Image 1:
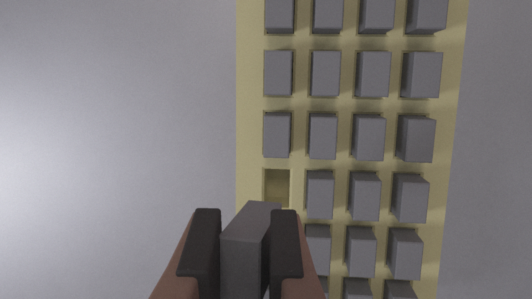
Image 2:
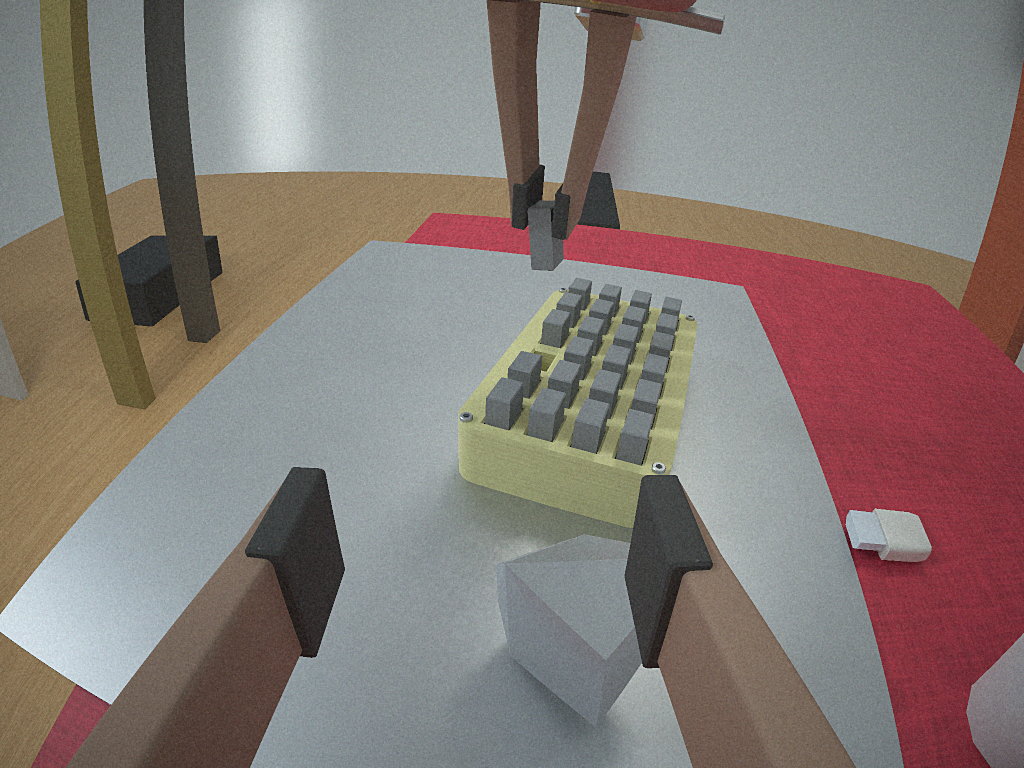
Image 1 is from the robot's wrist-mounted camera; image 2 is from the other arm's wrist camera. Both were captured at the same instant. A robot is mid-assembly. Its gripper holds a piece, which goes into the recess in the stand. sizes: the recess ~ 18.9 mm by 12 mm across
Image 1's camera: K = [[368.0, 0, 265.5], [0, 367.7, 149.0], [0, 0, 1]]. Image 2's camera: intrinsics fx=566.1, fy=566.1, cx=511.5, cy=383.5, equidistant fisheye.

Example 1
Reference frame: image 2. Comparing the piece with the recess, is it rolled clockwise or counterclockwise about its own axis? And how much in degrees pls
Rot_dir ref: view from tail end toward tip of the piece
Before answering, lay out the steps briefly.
Across its tip, its midline runs from (538, 264) to (557, 265)
Matched to the recess, that would run from (538, 264) to (557, 265)
So it's rolled about 0°
So: 0°
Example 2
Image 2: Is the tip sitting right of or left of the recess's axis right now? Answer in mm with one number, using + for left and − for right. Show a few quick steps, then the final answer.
Tip at (548, 264), recess at (540, 359)
Gap along the axis ≈ 51.8 mm
Pushed straight in, it lands at (539, 356)
Its miss has a component of 1.1 px left
Scale that way ≈ 1.9 px/mm
Offset = 1.1 / 1.9 = 0.6 mm
So: 0.6
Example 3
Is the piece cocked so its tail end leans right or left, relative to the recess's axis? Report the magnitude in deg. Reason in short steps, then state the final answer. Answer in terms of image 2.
Tip at (548, 264)
30 mm back along its center line: (544, 205)
If it were straight, that would be at (553, 205)
The difference has a component of 8.4 px left
At about 2.14 px/mm, that's 8.4 / 2.14 = 3.9 mm
Its tail end leans asin(3.9 / 30) = 7° that way, so its tip points right
So: left, 7°
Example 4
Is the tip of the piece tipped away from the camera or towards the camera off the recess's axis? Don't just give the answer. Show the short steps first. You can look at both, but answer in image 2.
If it were straight, the piece would be seen about 69° from end-on
It's seen about 72° from end-on
Its tail end leans 72 - 69 = 3° away from the camera, so its tip points towards the camera
So: towards
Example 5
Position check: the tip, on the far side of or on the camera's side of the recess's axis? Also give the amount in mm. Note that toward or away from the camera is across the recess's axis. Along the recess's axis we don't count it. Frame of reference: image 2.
far side, 2.8 mm
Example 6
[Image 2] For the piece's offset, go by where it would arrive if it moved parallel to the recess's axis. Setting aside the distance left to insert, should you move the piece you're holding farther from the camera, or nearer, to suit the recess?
Nearer
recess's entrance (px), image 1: (276, 189)
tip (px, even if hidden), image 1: (265, 226)
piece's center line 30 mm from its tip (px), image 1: (239, 271)
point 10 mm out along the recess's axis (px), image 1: (275, 195)
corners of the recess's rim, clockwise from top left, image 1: (264, 169), (290, 169), (289, 208), (263, 207)
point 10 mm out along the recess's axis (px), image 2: (542, 342)
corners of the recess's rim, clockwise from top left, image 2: (535, 348), (556, 353), (546, 370), (523, 365)
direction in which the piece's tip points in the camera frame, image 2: [0.07, 0.86, 0.50]
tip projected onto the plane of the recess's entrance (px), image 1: (274, 183)
